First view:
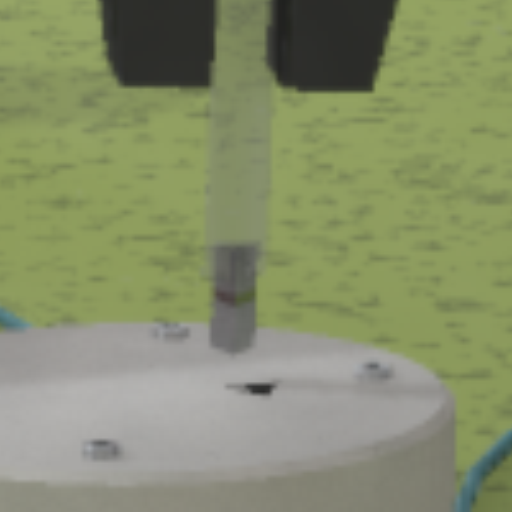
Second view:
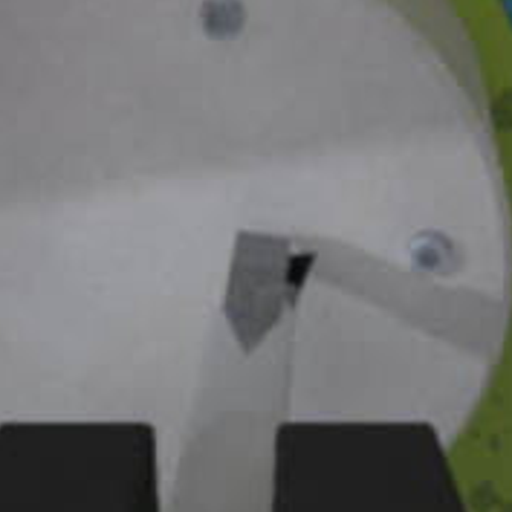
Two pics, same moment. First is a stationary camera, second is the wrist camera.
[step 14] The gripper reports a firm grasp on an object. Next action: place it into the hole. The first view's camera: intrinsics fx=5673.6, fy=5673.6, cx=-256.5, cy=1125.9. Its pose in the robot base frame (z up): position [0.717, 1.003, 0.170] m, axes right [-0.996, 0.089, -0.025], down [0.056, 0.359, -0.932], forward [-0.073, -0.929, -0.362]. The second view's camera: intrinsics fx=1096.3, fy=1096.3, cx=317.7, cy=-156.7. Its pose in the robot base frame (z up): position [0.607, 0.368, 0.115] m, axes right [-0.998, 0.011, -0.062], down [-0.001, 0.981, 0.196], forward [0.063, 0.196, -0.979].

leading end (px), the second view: (262, 246)
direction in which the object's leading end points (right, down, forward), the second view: [0.04, -0.21, 0.98]
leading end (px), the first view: (232, 350)
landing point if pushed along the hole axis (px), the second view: (266, 227)
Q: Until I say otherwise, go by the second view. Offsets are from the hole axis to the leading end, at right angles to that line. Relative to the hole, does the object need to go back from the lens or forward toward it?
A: Back from the lens, 4.2 mm.
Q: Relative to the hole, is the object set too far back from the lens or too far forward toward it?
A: Too far forward toward the lens, 4.2 mm.
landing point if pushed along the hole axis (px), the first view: (232, 379)
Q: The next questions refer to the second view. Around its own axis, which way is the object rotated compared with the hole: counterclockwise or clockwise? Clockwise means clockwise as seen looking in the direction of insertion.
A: clockwise
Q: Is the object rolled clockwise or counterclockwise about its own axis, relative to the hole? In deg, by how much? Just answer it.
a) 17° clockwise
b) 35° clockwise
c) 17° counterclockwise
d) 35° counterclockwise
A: a
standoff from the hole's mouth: 3.1 mm
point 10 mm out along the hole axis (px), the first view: (256, 294)
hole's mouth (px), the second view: (286, 274)
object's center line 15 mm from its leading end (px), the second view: (245, 361)
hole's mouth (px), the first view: (256, 388)
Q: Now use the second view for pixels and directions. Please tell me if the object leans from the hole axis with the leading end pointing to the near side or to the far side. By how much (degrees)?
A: 0°
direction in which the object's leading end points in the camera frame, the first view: [0.00, 0.93, 0.37]
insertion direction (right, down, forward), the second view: [0.06, -0.20, 0.98]
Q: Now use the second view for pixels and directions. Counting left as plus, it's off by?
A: 2.5 mm
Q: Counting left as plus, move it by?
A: -2.5 mm
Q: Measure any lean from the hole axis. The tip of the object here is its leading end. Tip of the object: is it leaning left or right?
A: Left.
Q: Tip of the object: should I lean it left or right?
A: Right.
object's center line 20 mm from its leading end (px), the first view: (239, 162)
